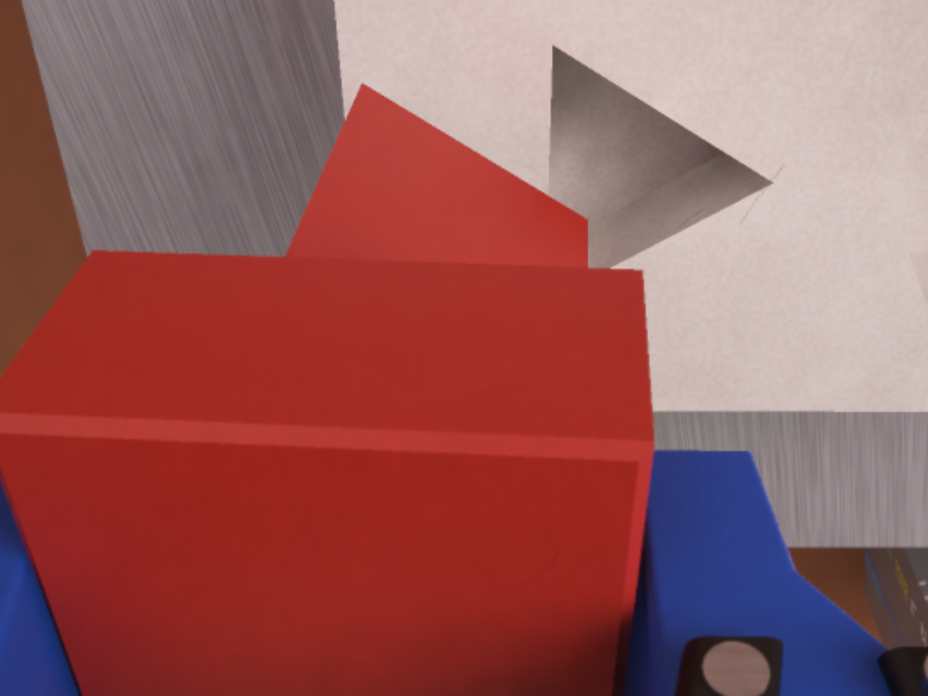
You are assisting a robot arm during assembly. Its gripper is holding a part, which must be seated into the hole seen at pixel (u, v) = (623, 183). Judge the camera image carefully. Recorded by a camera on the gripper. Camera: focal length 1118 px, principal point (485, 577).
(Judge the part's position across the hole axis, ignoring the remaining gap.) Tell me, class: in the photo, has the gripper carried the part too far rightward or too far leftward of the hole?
It has carried it too far leftward.

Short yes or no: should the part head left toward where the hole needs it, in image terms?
No

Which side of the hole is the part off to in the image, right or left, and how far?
Left, 25.6 mm

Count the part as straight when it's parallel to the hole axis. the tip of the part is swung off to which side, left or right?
right
